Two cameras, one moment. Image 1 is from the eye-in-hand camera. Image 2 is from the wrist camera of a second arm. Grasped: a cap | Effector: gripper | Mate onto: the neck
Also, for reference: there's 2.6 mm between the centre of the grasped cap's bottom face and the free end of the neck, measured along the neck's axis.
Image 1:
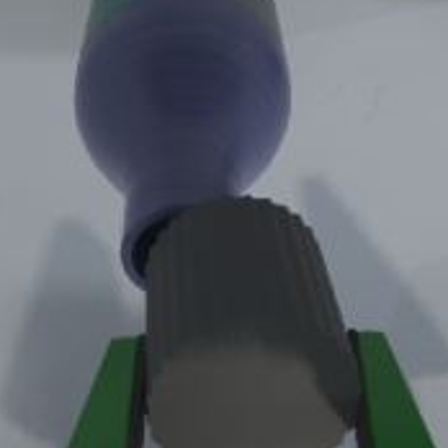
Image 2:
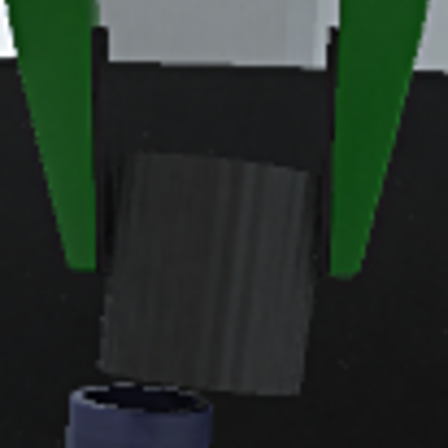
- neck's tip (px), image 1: (183, 255)
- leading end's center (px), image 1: (234, 271)
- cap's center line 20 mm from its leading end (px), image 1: (253, 389)
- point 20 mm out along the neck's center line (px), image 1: (182, 382)
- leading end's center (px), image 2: (198, 380)
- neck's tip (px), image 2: (141, 398)
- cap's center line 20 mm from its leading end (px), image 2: (221, 189)
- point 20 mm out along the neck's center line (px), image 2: (150, 209)
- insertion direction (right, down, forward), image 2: [-0.06, 0.95, 0.30]
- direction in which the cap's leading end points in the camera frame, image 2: [-0.12, 0.97, 0.21]
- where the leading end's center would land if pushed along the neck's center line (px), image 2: (197, 403)
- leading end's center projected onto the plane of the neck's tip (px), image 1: (233, 257)

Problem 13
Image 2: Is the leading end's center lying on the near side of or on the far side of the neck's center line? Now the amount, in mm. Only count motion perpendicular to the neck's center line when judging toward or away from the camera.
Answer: near side, 2 mm

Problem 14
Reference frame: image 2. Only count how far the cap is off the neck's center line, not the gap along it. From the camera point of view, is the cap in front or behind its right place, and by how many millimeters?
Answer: In front, 2 mm

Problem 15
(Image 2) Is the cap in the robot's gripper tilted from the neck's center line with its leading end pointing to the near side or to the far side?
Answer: near side

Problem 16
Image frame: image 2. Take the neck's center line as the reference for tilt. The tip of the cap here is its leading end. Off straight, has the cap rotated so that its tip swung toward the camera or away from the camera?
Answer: Toward the camera

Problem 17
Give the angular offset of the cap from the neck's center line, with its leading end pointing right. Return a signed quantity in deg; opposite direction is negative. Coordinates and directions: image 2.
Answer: -3

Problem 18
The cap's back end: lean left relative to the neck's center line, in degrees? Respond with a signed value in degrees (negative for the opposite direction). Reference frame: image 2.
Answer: -3

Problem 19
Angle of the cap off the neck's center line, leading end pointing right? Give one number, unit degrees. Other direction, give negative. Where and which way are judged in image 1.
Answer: -3

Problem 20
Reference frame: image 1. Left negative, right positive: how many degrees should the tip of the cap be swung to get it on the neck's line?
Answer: 3°

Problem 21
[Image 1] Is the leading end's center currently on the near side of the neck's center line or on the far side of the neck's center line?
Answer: far side

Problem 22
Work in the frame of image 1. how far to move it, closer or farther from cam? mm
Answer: closer, 1 mm
